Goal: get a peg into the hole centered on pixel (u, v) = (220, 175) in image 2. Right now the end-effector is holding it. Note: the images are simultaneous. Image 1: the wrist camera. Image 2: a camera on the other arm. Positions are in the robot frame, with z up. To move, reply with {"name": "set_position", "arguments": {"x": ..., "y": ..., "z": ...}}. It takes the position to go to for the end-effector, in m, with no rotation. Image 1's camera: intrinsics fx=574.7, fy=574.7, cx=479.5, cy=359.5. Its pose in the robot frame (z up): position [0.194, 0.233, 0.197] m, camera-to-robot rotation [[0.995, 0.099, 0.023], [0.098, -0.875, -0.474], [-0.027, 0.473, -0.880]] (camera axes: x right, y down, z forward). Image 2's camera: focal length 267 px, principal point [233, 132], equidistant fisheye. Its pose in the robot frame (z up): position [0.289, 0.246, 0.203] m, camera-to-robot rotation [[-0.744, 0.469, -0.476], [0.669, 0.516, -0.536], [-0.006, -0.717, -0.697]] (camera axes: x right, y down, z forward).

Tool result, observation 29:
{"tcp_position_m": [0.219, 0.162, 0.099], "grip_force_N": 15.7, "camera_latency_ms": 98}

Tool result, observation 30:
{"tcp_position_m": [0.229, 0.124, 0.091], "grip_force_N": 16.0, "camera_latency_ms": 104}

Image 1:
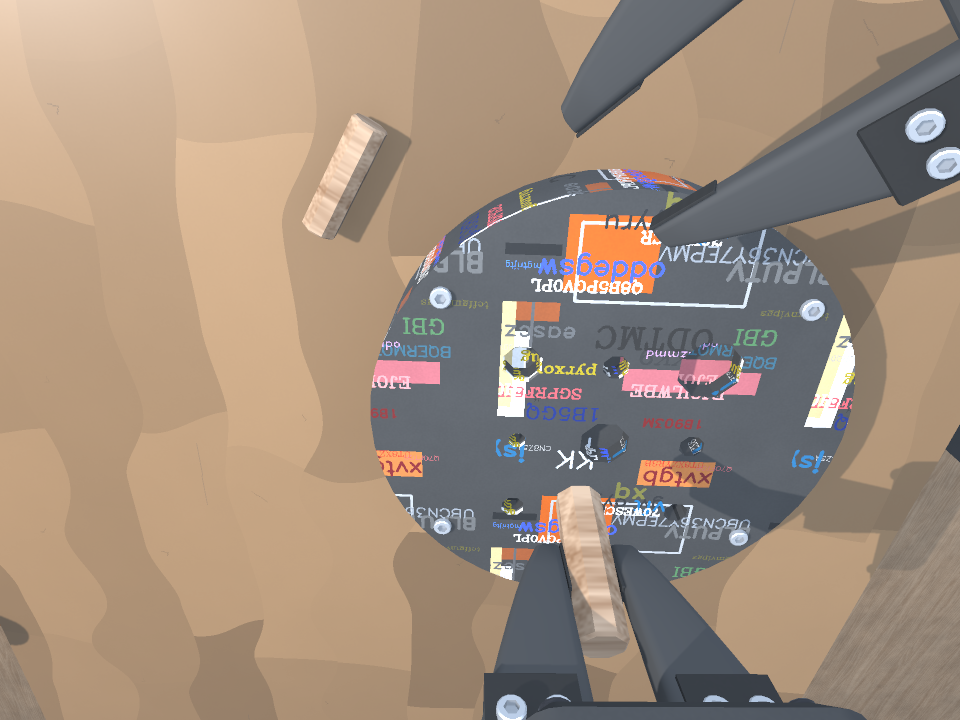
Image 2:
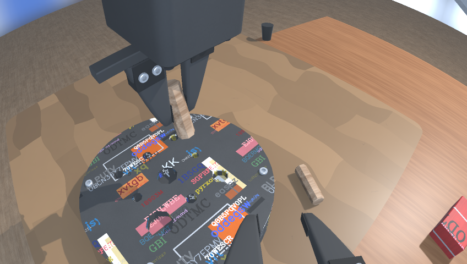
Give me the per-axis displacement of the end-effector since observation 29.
[0.010, -0.038, -0.008]

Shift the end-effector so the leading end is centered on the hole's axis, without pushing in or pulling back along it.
{"name": "set_position", "arguments": {"x": 0.214, "y": 0.138, "z": 0.091}}
